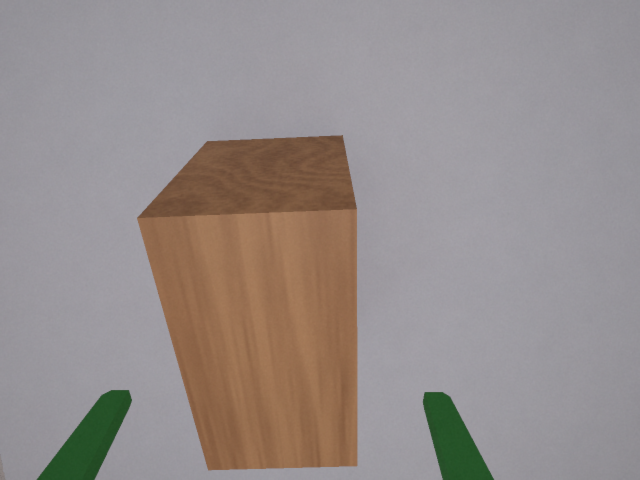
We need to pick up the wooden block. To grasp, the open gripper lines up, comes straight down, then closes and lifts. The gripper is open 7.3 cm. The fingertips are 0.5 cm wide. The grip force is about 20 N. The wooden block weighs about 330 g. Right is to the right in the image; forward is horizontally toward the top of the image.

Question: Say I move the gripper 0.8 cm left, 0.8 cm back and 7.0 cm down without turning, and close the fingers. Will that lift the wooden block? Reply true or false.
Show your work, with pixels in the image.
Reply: Open fingertips: (185, 270) and (364, 271)
Their height above the table: 4.1 cm
Way in: clear.
The fingers overlap it by 3.9 cm from their tips.
Width at the pads: 6.0 cm
Once gripped, the pads press on it head-on.
Weight: about 330 g
Center of mass: (278, 295), 1.3 cm horizontally from the middle of where it's gripped
The pads can hold that.
Answer: true

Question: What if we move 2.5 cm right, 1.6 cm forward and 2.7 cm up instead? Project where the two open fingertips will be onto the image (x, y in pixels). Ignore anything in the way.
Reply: (189, 455) and (609, 457)

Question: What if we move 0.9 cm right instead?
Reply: (167, 395) and (459, 396)

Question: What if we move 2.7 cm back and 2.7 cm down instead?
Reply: (180, 385) and (396, 387)

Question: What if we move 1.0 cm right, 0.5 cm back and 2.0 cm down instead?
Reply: (194, 353) and (438, 354)
